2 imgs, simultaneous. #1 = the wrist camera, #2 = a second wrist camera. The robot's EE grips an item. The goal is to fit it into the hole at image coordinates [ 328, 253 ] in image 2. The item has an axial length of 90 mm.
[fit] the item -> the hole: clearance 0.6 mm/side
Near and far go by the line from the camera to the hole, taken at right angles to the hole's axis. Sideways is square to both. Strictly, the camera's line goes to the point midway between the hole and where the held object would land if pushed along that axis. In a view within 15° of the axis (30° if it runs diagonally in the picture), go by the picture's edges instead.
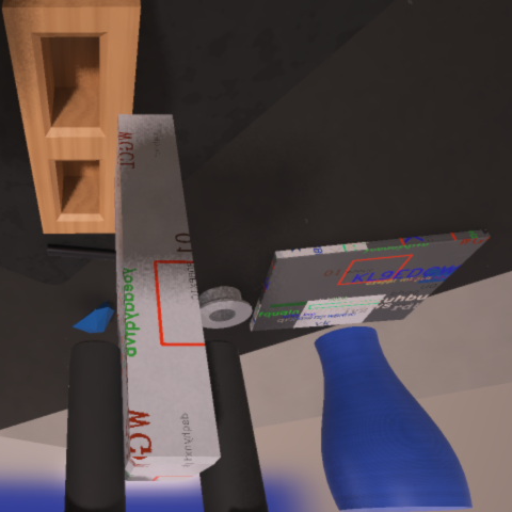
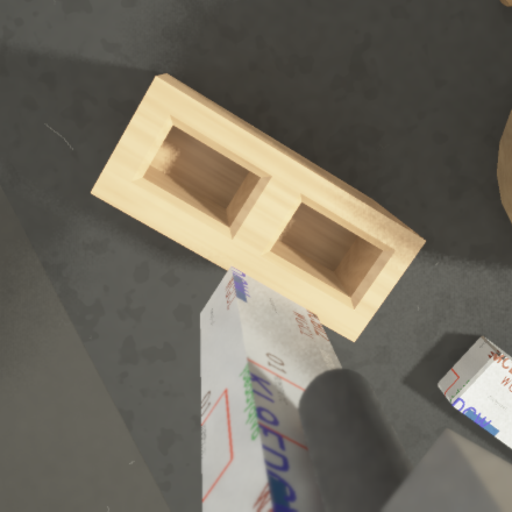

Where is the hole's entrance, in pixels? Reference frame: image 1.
(72,90)
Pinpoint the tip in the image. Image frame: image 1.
(140,151)
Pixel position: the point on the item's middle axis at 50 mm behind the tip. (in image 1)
(151,294)
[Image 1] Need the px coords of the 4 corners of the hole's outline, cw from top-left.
(39,41), (99,40), (99,131), (50,131)
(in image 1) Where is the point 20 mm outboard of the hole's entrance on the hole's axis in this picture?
(70,136)
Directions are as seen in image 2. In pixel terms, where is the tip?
(258,312)
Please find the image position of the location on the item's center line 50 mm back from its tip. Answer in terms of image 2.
(286,426)
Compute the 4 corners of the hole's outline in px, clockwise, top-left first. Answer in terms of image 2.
(302,203), (385,252), (352,300), (270,253)
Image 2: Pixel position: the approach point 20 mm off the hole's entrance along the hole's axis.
(345,278)
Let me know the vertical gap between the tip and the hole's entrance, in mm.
13 mm
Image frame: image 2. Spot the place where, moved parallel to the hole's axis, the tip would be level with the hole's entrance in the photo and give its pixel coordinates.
(254,294)
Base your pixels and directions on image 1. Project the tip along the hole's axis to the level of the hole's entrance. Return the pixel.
(138,124)
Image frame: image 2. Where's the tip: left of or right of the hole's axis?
Left
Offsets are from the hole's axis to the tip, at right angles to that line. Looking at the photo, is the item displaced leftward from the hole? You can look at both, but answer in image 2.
Yes
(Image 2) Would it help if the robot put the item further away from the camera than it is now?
No
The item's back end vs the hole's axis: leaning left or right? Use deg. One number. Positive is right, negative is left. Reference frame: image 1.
0
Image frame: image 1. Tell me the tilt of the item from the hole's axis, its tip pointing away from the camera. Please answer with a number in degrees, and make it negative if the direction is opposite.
0
